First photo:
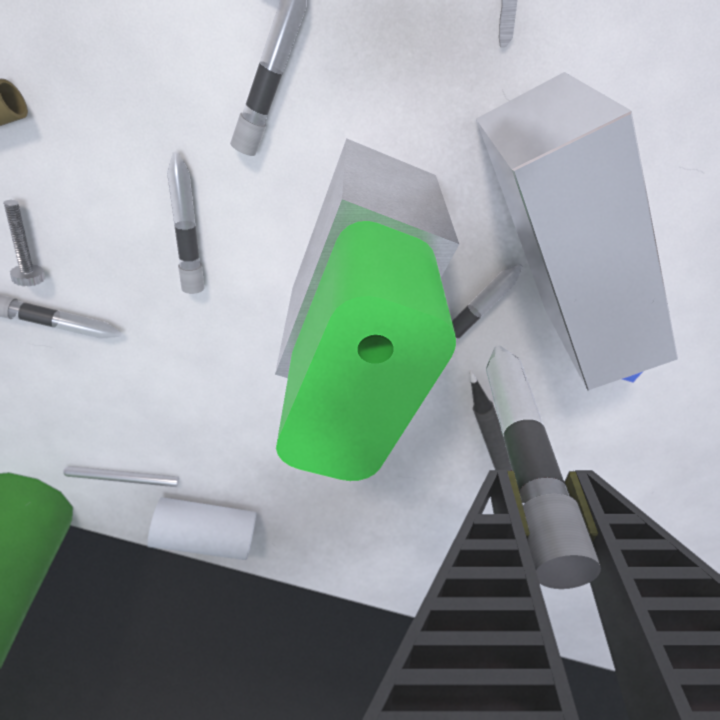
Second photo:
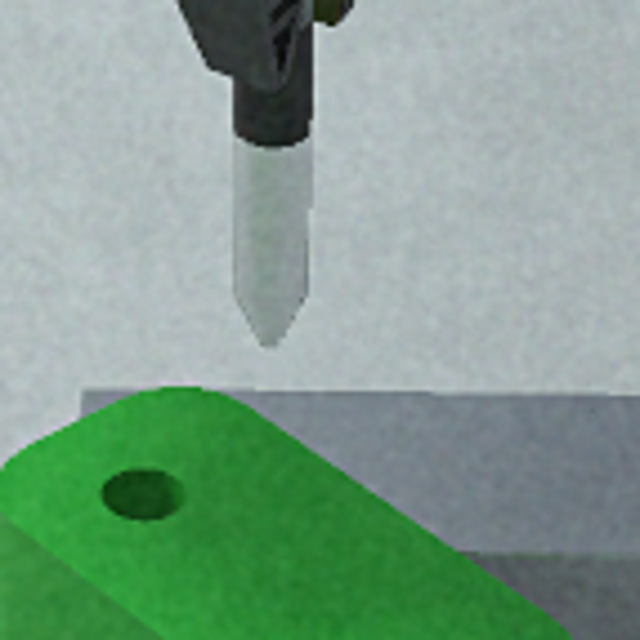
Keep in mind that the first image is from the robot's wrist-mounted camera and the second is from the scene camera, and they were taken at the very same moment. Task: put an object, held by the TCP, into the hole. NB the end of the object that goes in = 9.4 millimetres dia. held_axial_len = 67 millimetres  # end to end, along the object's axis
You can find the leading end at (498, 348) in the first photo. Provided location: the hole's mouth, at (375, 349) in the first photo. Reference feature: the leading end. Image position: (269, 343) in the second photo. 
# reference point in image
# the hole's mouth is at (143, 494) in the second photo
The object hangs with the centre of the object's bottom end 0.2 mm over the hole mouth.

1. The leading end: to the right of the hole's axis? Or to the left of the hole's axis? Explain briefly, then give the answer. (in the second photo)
Leading end at (269, 343), hole at (143, 494)
Gap along the axis ≈ 0.2 mm
Pushed straight in, it lands at (269, 344)
Its miss has a component of 121.2 px right
Scale that way ≈ 8.26 px/mm
Offset = 121.2 / 8.26 = 14.7 mm
Answer: right
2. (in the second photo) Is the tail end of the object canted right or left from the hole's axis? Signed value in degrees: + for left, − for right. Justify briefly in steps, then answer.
Leading end at (269, 343)
30 mm back along its center line: (272, 145)
If it were straight, that would be at (276, 142)
The difference has a component of 4.2 px left
At about 8.29 px/mm, that's 4.2 / 8.29 = 0.5 mm
Its tail end leans asin(0.5 / 30) = 1° that way, so its leading end points right
Answer: 1
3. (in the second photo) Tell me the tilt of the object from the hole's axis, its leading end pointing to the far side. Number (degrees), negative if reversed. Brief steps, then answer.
If it were straight, the object would be seen about 54° from end-on
It's seen about 53° from end-on
Its tail end leans 54 - 53 = 1° to the near side, so its leading end points to the far side
Answer: 1
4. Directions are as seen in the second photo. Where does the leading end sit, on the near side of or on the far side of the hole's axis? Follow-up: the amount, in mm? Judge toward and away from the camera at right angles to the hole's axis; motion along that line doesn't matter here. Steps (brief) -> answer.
The second photo: leading end at (269, 343), hole at (143, 494)
The first photo: leading end at (498, 348), hole at (375, 349)
Let g be the gap along the axis, d the offset away from the second photo's camera, and s the offset to the right in the second photo
s ≈ 14.7 mm
In the second photo it looks 19.0 mm out along the axis: 0.79 g + 0.62 d - 0.01 s = 19.0
In the first photo it looks 34.2 mm across the axis (right is positive): 0.92 d + 0.39 s = 34.2
Solving: g = 0.0 mm, d = 30.9 mm
Answer: 30.9 mm to the far side
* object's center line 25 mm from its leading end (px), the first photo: (517, 410)
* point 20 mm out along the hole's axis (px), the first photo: (377, 397)
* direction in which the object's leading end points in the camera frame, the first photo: [0.03, -0.61, 0.79]
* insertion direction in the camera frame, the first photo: [0.00, -0.62, 0.79]
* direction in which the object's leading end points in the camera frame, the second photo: [0.01, 0.86, 0.51]
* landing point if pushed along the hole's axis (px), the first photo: (497, 348)
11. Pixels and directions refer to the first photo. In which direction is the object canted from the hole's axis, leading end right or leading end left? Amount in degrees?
1° right
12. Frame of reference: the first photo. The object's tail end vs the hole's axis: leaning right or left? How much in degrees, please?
1° left
